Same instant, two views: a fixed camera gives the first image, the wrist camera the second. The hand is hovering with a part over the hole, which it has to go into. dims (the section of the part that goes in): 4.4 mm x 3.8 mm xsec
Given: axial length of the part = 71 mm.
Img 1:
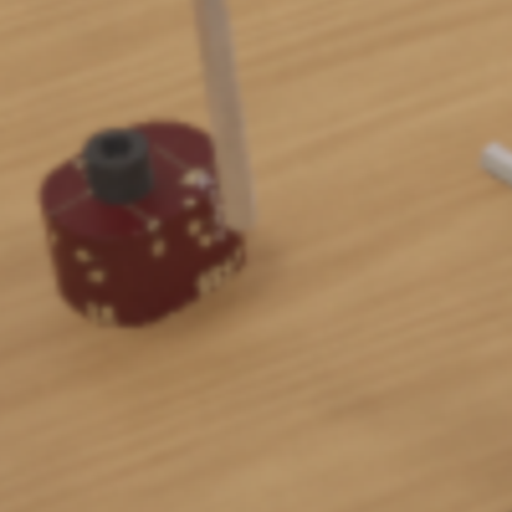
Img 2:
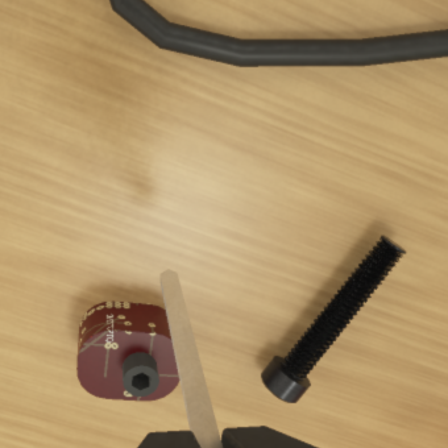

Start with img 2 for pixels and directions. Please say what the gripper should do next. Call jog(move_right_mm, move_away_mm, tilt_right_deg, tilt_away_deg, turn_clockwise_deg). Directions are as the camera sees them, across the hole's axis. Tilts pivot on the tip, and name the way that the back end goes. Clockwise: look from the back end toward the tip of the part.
jog(-10.0, 29.0, 0, 0, 9)
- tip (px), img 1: (242, 223)
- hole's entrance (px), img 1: (115, 146)
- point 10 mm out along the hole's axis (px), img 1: (103, 84)
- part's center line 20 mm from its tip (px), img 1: (223, 92)
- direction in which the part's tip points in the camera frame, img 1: [0.02, 0.67, 0.74]
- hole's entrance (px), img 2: (141, 381)
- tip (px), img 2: (168, 277)
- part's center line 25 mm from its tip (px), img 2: (181, 333)
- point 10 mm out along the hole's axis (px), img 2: (143, 406)
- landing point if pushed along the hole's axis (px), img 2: (166, 268)
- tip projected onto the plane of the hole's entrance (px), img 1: (246, 253)
